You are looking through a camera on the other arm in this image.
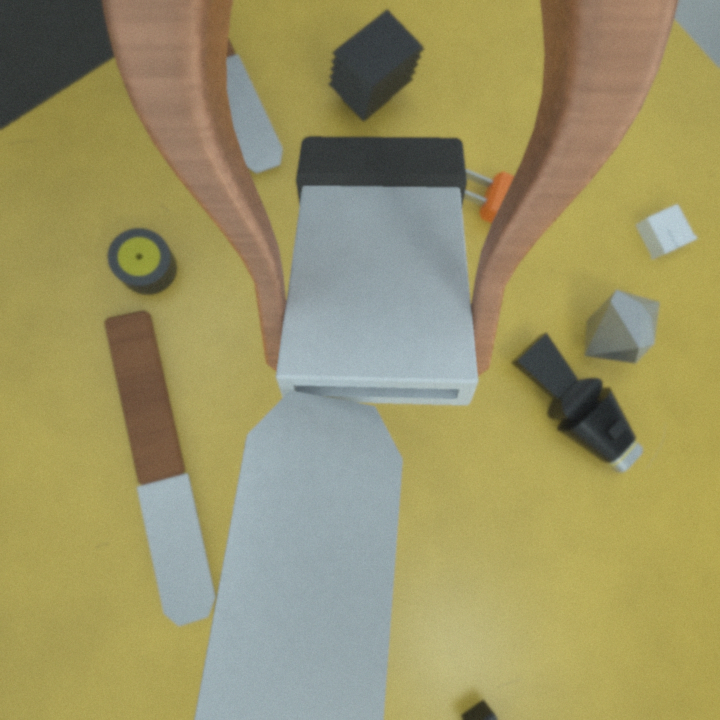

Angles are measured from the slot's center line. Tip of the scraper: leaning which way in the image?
Right

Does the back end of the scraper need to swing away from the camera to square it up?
No

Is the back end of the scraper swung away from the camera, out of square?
Yes

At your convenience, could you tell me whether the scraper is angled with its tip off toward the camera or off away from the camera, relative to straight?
Toward

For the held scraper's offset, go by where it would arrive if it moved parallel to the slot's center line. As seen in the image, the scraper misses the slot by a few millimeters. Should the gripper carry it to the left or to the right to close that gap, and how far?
To the right, 6.9 mm

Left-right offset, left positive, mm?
6.9 mm

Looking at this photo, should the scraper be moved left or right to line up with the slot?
It should be moved right.

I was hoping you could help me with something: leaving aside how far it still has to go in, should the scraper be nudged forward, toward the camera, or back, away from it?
forward
